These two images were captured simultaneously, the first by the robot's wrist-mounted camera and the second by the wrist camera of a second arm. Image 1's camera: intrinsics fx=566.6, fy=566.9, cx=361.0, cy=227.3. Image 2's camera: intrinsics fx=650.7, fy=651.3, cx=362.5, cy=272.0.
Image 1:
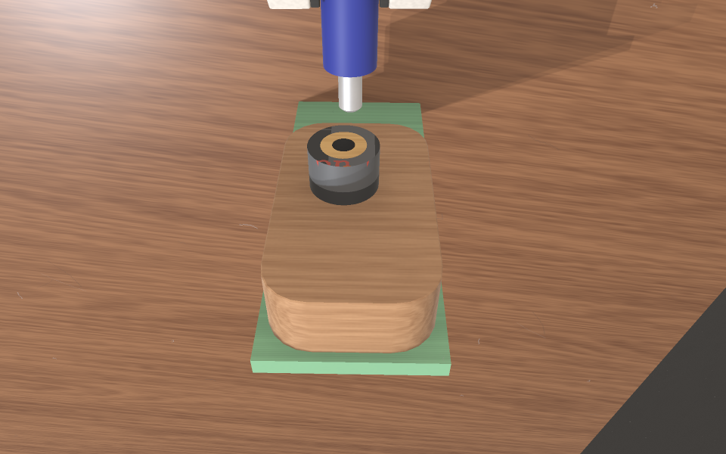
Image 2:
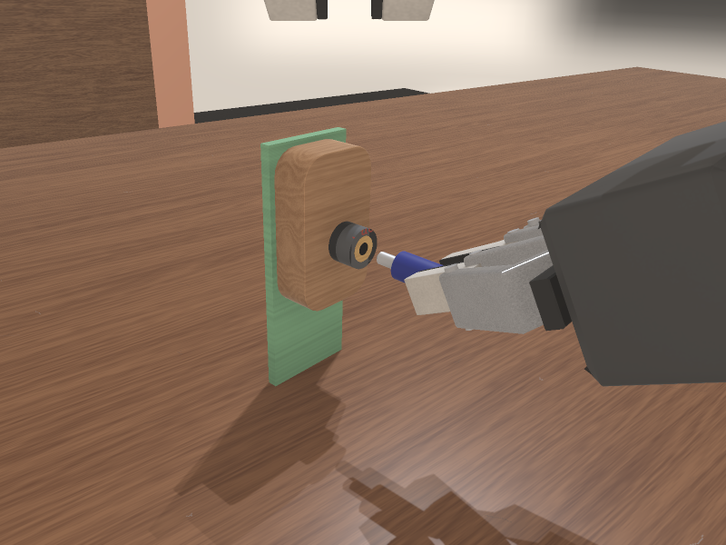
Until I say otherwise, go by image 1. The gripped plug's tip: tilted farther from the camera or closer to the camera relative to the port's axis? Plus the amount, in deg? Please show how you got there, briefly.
Tip at (350, 108)
20 mm back along its center line: (349, 25)
If it were straight, that would be at (349, 25)
The difference has a component of 0.5 px farther from the camera
At about 1.95 px/mm, that's 0.5 / 1.95 = 0.3 mm
Its rear end leans asin(0.3 / 20) = 1° that way, so its tip points closer to the camera
So: 1 degree closer
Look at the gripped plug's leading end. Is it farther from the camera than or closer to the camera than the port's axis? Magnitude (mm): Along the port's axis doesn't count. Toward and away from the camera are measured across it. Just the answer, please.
0.0 mm
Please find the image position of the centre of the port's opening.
(343, 144)
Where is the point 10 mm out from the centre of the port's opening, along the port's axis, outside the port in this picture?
(342, 109)
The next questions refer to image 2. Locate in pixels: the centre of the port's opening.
(363, 248)
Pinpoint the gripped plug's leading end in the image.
(379, 257)
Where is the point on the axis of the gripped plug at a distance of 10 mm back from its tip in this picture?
(398, 264)
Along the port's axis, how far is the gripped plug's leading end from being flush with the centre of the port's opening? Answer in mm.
10.4 mm
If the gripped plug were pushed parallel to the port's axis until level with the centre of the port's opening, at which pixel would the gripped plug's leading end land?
(360, 250)
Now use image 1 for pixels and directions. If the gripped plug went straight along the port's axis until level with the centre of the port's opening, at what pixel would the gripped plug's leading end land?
(350, 144)
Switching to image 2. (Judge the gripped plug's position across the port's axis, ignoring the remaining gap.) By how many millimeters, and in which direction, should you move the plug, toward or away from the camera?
1.5 mm away from the camera
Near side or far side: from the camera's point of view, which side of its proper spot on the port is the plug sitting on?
Near side
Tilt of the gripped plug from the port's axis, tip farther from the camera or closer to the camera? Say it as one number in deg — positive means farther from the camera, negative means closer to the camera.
0
